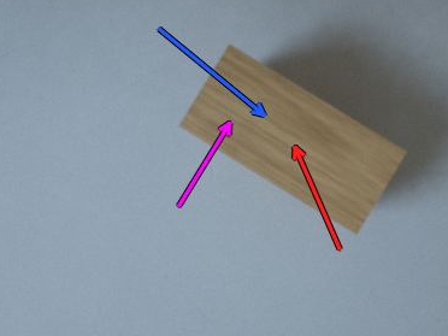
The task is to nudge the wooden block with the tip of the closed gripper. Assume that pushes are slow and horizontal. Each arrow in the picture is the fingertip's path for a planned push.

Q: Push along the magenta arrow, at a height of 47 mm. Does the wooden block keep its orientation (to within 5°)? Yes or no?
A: No
